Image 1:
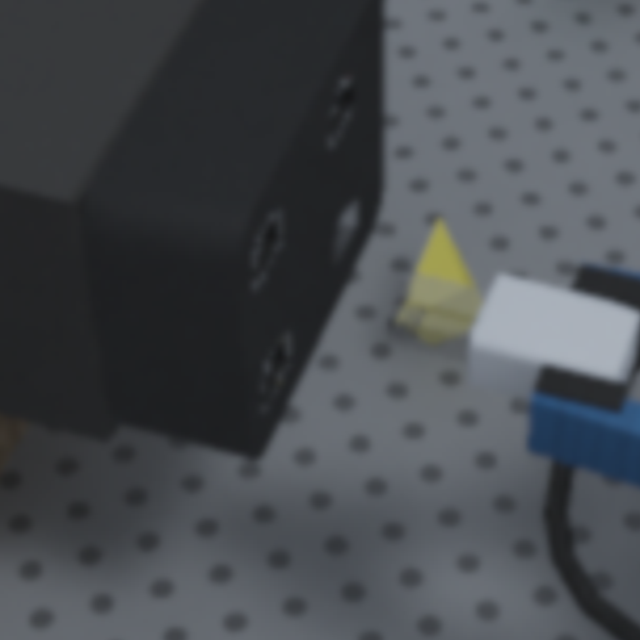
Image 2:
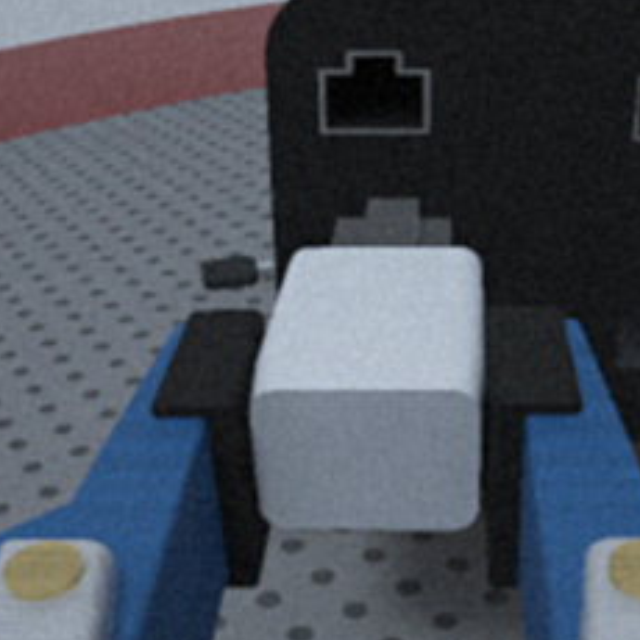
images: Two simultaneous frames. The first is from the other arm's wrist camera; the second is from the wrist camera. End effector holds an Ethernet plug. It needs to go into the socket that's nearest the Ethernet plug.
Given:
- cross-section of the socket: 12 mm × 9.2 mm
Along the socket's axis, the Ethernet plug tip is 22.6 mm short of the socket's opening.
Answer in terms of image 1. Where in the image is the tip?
[399, 306]
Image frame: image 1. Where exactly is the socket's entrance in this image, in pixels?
[267, 249]
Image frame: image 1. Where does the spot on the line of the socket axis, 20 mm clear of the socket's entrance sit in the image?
[378, 277]
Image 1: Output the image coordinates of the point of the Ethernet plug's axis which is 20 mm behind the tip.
[509, 335]
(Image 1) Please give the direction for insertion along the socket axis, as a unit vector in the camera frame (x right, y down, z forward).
[-0.95, -0.23, 0.20]
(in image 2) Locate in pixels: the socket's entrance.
[374, 101]
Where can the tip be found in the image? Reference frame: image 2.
[395, 247]
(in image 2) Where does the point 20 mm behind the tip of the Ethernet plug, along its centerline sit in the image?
[383, 333]
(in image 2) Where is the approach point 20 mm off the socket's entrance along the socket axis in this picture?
[364, 150]
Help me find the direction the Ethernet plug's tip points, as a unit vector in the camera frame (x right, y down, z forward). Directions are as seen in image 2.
[0.01, -0.56, 0.83]
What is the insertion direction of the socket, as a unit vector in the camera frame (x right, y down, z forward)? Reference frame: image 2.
[-0.01, -0.56, 0.83]
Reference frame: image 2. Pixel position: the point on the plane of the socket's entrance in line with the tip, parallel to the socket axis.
[401, 177]
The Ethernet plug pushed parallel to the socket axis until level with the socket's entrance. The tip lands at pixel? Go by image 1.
[276, 276]
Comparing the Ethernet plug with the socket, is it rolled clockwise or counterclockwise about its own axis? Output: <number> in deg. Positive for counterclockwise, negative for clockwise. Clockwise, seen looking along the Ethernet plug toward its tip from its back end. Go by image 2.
1
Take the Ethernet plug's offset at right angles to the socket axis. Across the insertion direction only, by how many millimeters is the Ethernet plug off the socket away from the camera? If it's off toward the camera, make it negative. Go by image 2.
+9 mm
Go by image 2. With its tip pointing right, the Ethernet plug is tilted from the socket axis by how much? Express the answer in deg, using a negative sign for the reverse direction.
1
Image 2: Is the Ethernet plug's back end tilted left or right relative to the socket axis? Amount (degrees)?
Left, 1 degree
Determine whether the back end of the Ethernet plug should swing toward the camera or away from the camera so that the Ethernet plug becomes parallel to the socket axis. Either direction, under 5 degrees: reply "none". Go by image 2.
none
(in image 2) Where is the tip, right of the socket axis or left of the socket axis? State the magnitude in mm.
Right, 5 mm
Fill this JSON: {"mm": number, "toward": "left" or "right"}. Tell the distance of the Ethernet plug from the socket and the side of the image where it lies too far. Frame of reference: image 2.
{"mm": 5, "toward": "right"}
